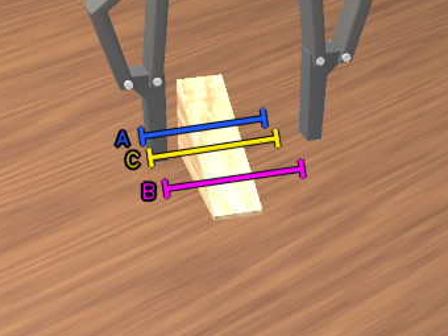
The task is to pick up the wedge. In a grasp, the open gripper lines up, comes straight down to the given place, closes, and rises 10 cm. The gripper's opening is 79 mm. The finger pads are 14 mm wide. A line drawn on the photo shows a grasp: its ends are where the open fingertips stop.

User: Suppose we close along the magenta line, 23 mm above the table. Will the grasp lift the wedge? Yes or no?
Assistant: No
